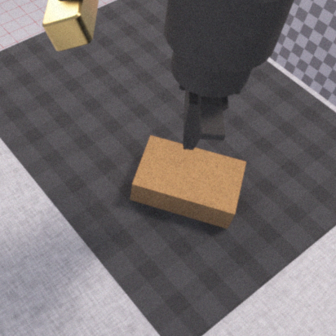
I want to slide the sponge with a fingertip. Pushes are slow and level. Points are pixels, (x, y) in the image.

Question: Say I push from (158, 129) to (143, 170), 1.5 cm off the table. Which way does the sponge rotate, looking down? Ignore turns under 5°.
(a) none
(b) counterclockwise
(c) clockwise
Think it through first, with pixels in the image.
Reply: In the image, it goes mostly down.
The center of mass is at (187, 180).
The push's line passes left of the center of mass.
Pushing down, left of the center of mass, turns it counterclockwise.
Answer: b
